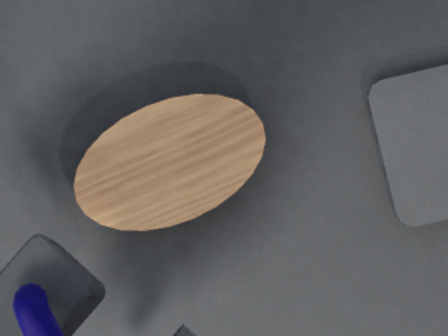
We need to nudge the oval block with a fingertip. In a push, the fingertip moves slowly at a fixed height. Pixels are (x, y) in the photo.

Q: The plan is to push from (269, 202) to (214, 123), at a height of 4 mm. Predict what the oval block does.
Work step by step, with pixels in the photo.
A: In the photo, it goes mostly up.
The center of mass is at (169, 162).
The push's line passes right of the center of mass.
Pushing up, right of the center of mass, turns it counterclockwise.
Answer: It slides, and turns counterclockwise by about 30° (seen from above).
